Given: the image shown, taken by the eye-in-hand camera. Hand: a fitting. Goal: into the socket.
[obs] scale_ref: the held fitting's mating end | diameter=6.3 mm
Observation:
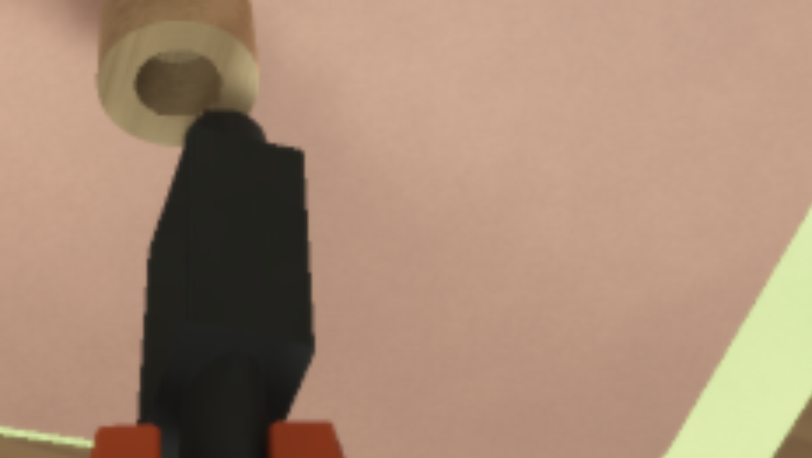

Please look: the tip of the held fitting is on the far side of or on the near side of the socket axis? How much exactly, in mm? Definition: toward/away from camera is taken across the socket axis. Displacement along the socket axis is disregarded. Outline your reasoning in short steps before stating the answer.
Tip at [225, 140], socket at [178, 85]
Gap along the axis ≈ 2.1 mm
Pushed straight in, it lands at [223, 120]
Its miss has a component of 37.8 px to the far side
Scale that way ≈ 10.04 px/mm
Offset = 37.8 / 10.04 = 3.8 mm
Final answer: 3.8 mm to the far side
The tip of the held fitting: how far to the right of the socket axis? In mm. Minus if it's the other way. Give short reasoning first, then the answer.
Tip at [225, 140], socket at [178, 85]
Gap along the axis ≈ 2.1 mm
Pushed straight in, it lands at [223, 120]
Its miss has a component of 44.0 px right
Scale that way ≈ 13.06 px/mm
Offset = 44.0 / 13.06 = 3.4 mm
Final answer: 3.4
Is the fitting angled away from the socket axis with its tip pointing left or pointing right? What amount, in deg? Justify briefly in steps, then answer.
Tip at [225, 140]
20 mm back along its center line: [223, 362]
If it were straight, that would be at [239, 362]
The difference has a component of 15.8 px left
At about 15.58 px/mm, that's 15.8 / 15.58 = 1.0 mm
Its back end leans asin(1.0 / 20) = 3° that way, so its tip points right
Final answer: 3° right
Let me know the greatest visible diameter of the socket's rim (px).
87
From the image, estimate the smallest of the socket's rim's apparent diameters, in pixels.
67
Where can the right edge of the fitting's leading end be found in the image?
[266, 139]
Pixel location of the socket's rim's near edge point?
[176, 51]
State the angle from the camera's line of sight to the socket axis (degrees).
41
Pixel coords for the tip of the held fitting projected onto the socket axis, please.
[178, 104]
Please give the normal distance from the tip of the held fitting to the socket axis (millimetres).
5.1
